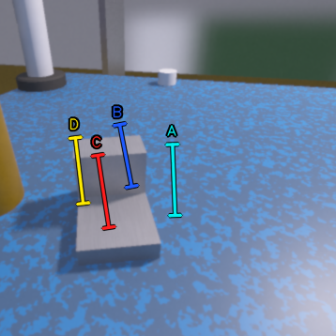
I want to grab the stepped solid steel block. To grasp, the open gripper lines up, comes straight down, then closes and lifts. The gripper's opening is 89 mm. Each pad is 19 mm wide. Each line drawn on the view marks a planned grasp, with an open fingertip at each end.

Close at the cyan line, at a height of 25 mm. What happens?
The fingers miss it, and close on air.
